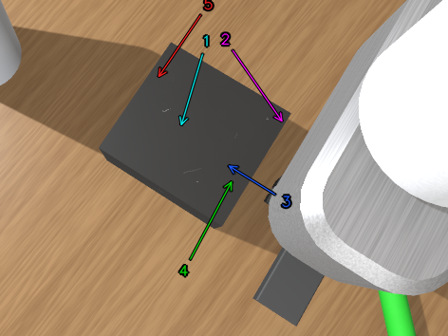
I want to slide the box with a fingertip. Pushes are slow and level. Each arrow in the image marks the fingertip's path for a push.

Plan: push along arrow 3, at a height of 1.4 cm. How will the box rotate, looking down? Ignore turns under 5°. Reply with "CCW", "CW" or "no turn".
no turn
